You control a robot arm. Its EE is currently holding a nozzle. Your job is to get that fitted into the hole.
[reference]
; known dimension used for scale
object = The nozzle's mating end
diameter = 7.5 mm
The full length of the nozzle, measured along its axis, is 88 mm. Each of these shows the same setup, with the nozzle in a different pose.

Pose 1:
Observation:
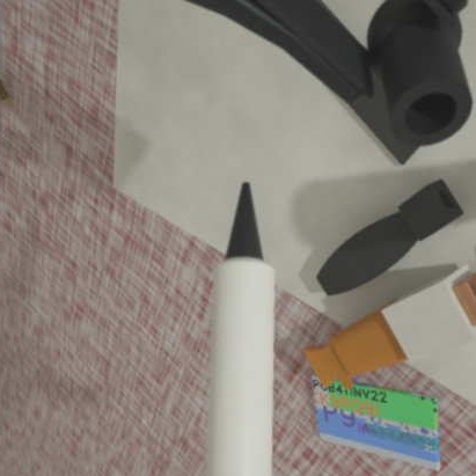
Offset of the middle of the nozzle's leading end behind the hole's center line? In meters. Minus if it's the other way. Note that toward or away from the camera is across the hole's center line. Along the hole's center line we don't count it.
0.008
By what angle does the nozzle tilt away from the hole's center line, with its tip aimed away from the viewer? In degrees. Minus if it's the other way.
-20
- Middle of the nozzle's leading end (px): (245, 183)
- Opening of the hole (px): (430, 114)
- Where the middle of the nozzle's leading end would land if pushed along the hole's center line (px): (245, 182)

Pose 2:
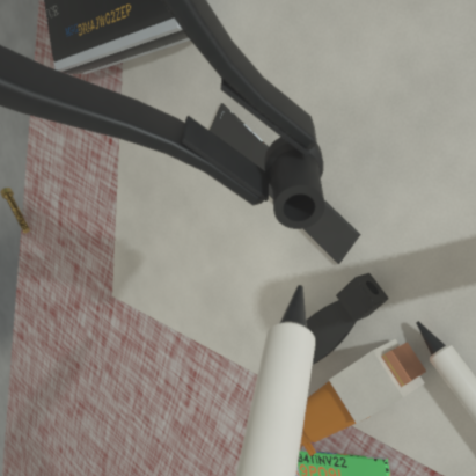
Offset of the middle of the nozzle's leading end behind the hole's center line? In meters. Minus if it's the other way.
0.009
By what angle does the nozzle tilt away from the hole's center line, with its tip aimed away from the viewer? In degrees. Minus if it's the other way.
-2
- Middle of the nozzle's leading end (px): (300, 287)
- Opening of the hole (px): (299, 208)
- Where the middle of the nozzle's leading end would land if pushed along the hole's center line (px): (294, 239)

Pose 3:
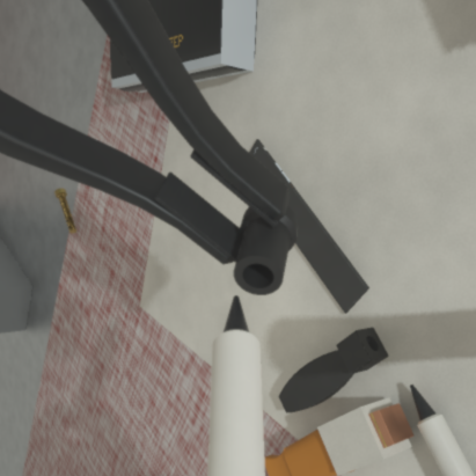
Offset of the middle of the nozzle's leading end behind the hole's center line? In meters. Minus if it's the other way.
0.002
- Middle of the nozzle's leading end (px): (236, 297)
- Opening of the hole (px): (258, 276)
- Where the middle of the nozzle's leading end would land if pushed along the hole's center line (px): (241, 279)

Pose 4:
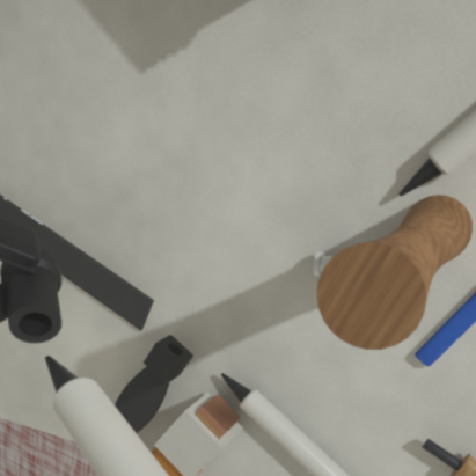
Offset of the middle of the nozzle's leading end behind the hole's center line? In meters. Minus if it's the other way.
0.001
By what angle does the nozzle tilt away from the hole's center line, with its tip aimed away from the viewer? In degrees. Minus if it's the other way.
6
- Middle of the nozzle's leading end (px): (47, 357)
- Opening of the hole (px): (35, 324)
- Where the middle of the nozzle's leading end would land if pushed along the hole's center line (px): (44, 326)

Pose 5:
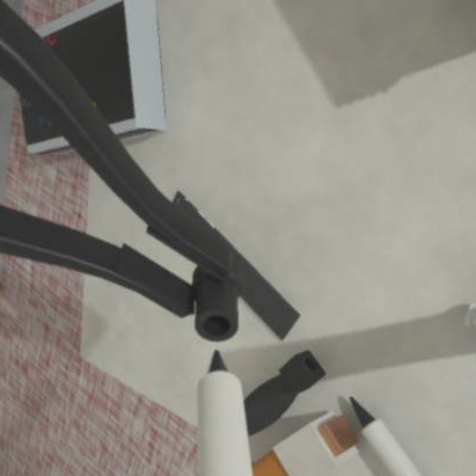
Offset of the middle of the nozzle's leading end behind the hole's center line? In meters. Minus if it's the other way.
-0.004
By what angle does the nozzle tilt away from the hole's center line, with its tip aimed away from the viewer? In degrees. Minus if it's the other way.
11
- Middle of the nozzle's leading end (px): (216, 351)
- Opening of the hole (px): (216, 326)
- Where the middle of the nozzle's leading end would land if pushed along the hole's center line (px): (216, 316)

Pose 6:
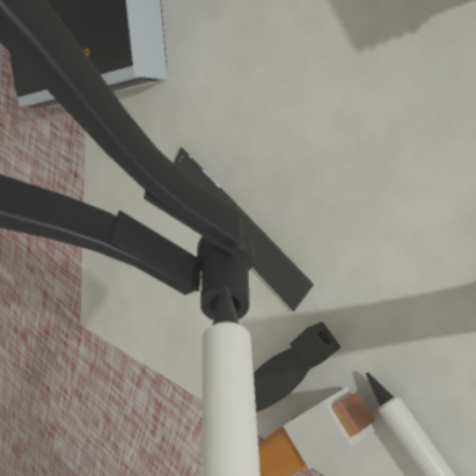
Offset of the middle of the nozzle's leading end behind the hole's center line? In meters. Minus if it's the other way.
-0.009
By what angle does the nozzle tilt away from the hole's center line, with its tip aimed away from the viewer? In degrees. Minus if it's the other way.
-2
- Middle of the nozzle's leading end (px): (224, 287)
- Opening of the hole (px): (224, 305)
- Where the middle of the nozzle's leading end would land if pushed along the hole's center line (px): (224, 280)

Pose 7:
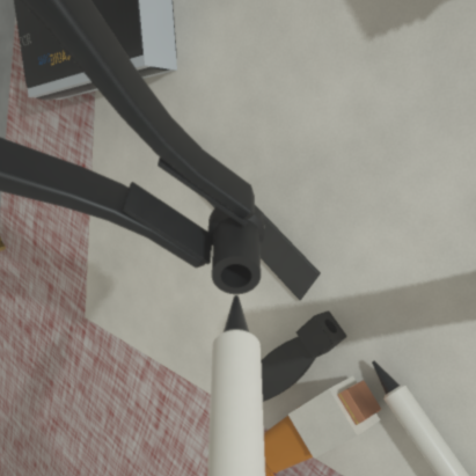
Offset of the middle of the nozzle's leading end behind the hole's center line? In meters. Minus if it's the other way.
0.000
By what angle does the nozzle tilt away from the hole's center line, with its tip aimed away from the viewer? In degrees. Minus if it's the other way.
0
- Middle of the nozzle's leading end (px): (236, 297)
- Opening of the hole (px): (236, 276)
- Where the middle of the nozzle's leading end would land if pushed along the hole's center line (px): (236, 276)

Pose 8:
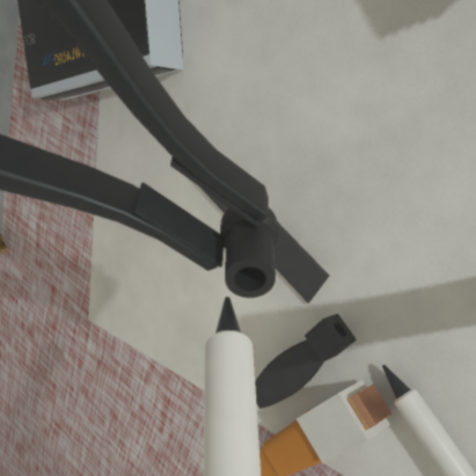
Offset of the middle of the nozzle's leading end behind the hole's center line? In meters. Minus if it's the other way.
0.002
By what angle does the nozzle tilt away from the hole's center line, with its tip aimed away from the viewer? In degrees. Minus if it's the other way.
0
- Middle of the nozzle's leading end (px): (227, 298)
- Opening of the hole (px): (250, 279)
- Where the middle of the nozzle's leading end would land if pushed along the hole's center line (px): (227, 286)
